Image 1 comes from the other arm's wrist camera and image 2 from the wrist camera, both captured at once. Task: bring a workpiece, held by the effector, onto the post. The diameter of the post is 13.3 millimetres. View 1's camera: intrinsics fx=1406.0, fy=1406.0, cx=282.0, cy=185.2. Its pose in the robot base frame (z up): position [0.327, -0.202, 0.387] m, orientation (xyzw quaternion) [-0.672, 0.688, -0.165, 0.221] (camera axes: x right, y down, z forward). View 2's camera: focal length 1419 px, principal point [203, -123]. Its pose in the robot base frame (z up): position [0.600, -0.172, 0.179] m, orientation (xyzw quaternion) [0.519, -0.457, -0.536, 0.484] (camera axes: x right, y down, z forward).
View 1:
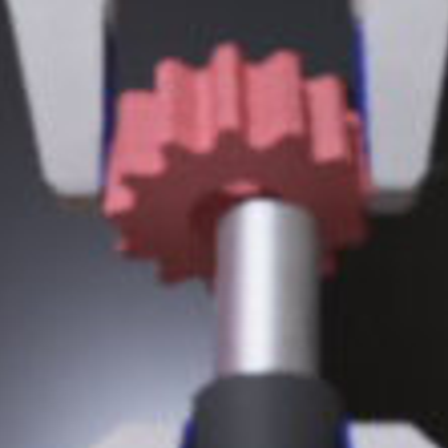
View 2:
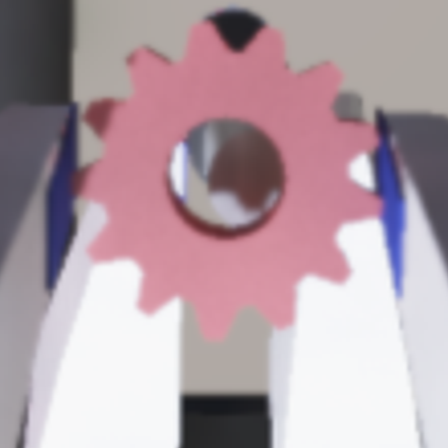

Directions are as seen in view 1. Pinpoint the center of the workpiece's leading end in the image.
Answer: [239, 218]

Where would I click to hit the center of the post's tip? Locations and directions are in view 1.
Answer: [268, 229]

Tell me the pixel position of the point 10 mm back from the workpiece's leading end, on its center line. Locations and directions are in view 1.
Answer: [236, 164]

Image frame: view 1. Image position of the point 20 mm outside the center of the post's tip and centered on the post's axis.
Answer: [269, 108]

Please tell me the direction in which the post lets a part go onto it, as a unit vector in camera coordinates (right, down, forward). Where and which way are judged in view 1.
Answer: [0.00, 0.84, -0.54]

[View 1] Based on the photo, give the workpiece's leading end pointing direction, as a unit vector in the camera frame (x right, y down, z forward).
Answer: [0.06, 0.75, -0.66]

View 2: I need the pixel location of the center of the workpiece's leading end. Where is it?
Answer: [229, 168]

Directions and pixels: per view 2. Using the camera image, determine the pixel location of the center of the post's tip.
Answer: [259, 180]

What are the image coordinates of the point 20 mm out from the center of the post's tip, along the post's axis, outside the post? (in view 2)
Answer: [267, 222]

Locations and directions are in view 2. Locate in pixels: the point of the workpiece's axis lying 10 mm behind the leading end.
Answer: [226, 174]

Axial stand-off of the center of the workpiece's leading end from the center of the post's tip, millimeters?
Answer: 3.0 mm

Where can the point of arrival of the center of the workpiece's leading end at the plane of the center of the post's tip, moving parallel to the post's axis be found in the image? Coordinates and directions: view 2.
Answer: [228, 163]

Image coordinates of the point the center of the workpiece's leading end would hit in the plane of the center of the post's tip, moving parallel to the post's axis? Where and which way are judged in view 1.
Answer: [238, 237]

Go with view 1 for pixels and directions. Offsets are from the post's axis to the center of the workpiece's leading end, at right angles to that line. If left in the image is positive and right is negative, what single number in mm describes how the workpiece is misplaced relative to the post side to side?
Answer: +3.9 mm

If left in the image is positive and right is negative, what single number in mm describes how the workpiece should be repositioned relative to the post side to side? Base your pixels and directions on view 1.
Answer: -3.9 mm

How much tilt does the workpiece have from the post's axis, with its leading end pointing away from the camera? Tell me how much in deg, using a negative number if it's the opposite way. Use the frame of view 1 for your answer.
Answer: -9

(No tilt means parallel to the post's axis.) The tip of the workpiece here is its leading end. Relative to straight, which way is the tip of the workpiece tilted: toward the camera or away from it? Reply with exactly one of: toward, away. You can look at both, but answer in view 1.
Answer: toward

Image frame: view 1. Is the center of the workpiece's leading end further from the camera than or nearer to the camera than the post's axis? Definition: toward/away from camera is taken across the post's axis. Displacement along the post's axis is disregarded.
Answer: Further

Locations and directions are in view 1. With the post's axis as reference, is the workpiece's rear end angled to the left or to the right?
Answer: Left

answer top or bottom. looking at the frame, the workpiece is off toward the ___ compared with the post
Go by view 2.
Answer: top

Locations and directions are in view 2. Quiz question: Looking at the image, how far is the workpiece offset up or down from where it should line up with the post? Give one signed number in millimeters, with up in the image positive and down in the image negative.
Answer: +2.3 mm
